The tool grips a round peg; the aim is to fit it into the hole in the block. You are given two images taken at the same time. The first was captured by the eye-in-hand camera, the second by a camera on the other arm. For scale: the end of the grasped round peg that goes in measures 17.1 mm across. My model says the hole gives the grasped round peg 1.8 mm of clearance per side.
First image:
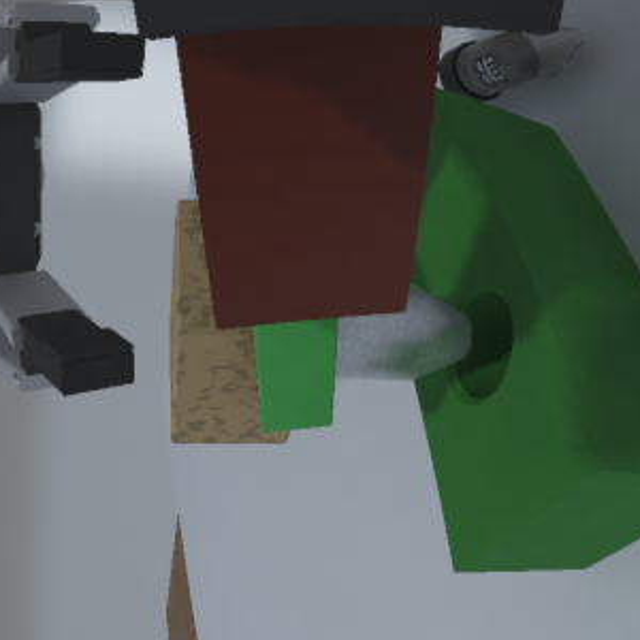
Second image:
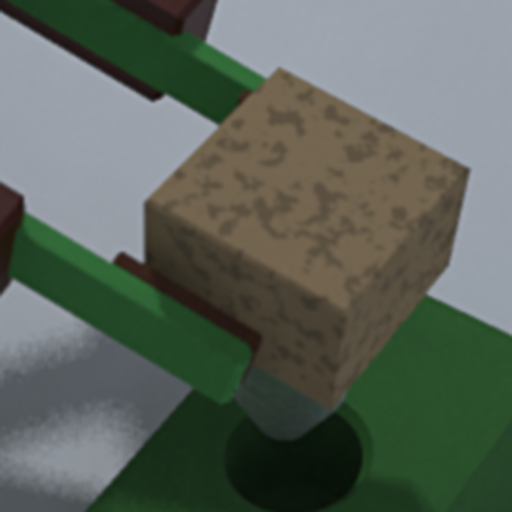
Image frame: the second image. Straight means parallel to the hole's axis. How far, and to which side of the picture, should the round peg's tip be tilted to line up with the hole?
5° to the right
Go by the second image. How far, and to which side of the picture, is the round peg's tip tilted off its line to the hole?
5° to the left
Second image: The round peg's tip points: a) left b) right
a
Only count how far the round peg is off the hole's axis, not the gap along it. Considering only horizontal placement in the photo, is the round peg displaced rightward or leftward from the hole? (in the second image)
It's displaced leftward.
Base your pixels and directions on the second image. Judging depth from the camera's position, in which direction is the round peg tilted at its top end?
Toward the camera's position
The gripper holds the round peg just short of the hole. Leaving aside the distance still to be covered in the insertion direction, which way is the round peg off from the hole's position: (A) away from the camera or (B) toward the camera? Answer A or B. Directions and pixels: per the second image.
A
